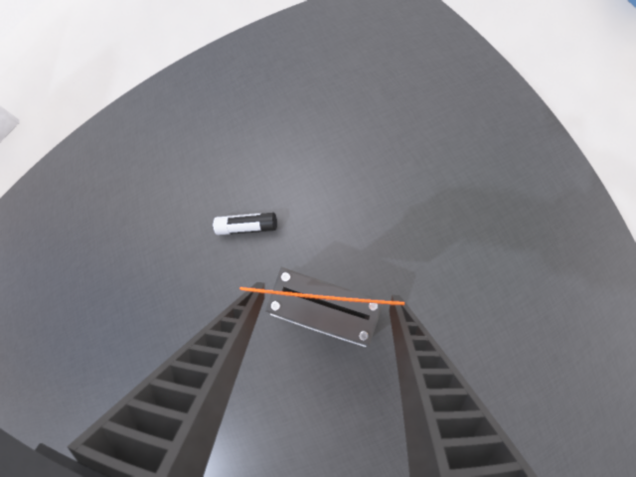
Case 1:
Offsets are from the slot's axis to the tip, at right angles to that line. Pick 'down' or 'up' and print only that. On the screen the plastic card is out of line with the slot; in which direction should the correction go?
down
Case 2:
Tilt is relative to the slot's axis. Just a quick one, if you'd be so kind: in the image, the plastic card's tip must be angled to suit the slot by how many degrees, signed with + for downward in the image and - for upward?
+3°
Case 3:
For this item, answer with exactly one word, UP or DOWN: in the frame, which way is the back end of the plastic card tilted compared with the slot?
DOWN
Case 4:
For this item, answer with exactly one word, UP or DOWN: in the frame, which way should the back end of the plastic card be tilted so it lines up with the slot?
UP
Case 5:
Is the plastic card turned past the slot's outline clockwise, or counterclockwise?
counterclockwise
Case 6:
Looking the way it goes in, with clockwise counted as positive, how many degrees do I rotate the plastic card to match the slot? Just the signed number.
+13
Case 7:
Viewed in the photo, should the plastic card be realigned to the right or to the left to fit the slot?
Left
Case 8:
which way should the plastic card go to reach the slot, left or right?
left
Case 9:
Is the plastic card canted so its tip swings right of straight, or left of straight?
Right
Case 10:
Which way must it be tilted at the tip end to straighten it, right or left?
left
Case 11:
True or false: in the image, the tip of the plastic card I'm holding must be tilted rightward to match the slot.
False
